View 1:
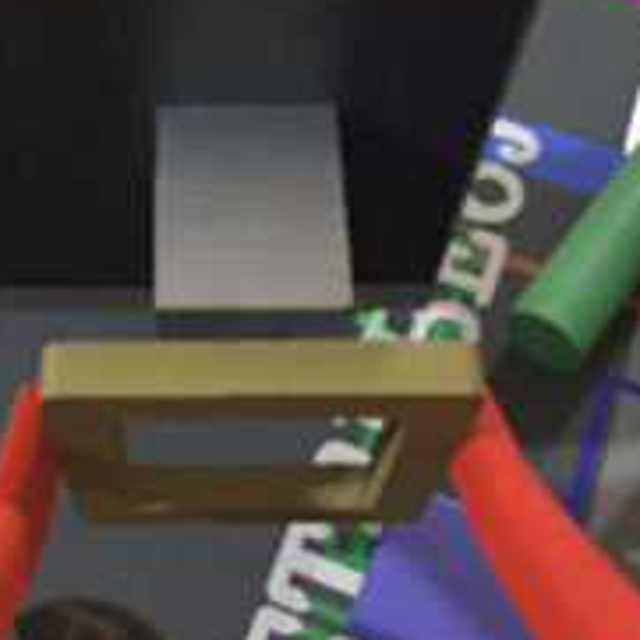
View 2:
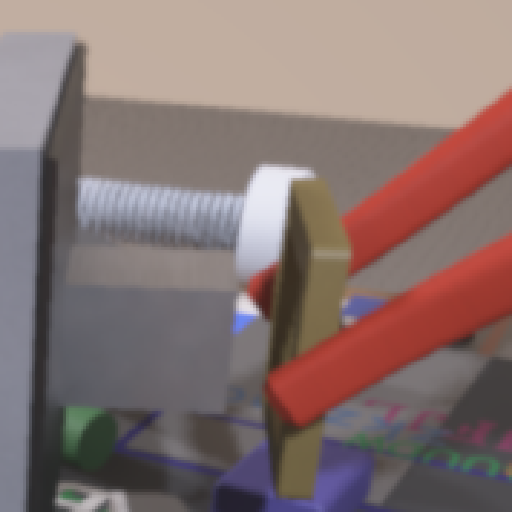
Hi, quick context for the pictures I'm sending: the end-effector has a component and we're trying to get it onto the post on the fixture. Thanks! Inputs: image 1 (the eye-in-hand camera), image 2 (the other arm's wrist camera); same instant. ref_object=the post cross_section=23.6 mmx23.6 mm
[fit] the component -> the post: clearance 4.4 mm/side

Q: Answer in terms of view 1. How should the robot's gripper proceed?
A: It's lined up and straight, so push it straight on.
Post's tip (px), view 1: (250, 348)
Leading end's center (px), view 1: (252, 419)
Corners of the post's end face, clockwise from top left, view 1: (154, 308), (352, 306), (333, 384), (161, 385)
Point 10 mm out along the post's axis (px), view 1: (252, 422)
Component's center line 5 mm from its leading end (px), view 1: (254, 458)
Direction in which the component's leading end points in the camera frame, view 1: [0.00, -0.85, 0.52]
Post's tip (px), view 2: (228, 331)
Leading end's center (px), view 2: (282, 333)
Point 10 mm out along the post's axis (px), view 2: (284, 333)
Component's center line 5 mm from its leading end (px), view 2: (310, 335)
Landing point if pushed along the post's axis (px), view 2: (228, 331)
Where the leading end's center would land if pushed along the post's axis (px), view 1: (250, 348)

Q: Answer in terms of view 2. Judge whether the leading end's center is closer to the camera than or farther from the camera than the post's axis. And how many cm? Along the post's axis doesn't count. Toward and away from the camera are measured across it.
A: 0.00 cm
